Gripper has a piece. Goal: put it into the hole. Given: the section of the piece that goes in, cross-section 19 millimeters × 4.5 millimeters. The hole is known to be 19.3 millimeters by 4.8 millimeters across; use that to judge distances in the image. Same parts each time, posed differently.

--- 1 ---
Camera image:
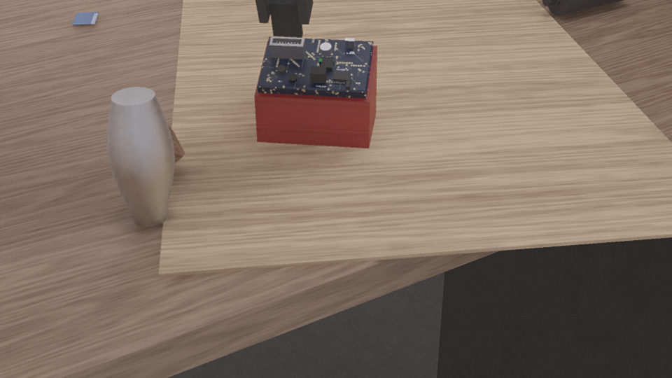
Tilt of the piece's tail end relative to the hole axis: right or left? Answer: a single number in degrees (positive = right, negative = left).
+0.9
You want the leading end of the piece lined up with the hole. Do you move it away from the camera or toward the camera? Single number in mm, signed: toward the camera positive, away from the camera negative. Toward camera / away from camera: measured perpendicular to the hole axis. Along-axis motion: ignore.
-5.7
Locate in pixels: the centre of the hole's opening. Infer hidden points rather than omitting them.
(286, 41)
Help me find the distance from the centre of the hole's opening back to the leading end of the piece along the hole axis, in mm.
10.4 mm

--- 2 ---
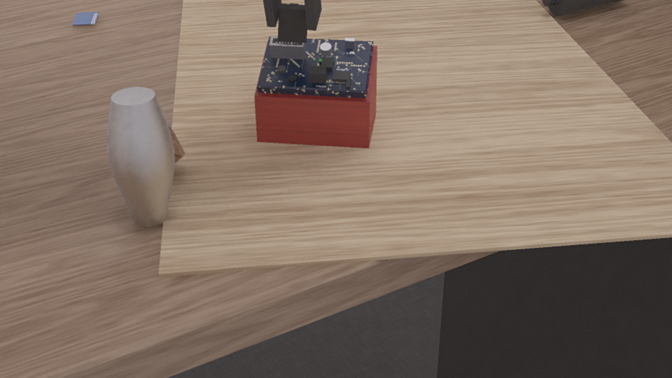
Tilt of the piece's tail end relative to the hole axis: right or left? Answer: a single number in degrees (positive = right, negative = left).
+8.1
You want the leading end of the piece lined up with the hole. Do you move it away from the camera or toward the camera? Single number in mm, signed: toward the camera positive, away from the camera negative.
-1.4
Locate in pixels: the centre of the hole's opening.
(286, 41)
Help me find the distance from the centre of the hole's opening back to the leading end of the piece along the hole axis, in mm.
1.7 mm

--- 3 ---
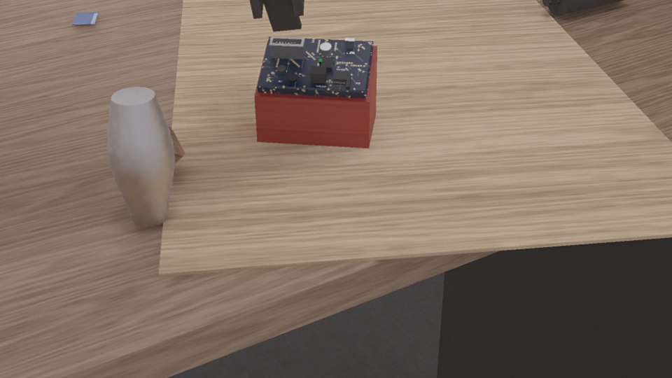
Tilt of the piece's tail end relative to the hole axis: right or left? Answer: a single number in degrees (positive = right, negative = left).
-8.0
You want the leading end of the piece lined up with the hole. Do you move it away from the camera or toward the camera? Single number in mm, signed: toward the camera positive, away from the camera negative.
+1.0
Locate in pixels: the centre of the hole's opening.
(286, 41)
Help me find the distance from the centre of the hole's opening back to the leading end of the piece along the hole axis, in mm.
9.9 mm

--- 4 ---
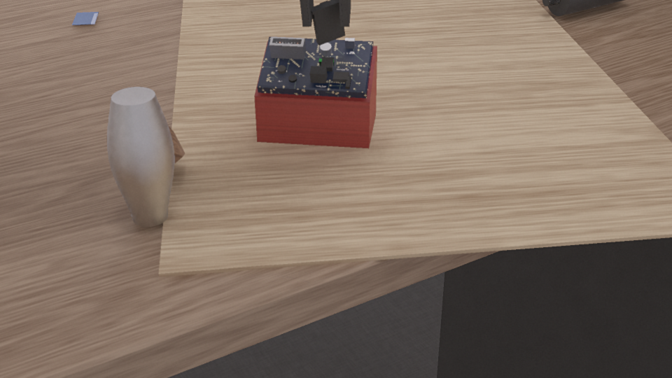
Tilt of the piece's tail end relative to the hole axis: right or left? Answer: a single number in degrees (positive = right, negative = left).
-3.2
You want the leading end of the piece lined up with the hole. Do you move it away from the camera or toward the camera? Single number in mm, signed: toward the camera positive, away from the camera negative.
-7.6
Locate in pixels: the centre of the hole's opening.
(286, 41)
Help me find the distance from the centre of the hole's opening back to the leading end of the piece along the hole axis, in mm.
4.9 mm

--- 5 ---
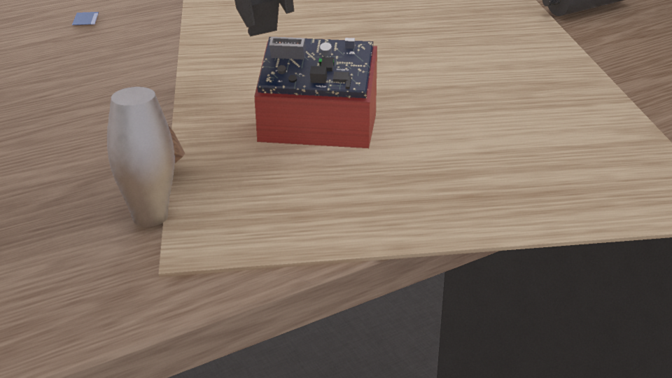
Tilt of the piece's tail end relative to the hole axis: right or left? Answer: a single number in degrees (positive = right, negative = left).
+9.6
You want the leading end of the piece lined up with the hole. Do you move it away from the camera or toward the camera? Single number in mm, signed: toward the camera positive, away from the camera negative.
+3.4
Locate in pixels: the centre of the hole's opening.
(286, 41)
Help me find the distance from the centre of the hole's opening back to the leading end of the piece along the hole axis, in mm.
8.0 mm

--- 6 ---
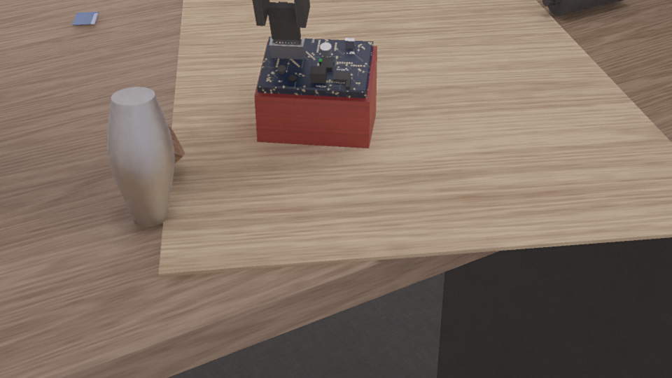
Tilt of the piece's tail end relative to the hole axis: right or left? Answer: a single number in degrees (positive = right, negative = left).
0.0
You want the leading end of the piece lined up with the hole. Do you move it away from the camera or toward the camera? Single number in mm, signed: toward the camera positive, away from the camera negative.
0.0
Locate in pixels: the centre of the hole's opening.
(286, 41)
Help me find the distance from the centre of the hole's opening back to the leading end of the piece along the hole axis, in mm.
3.0 mm
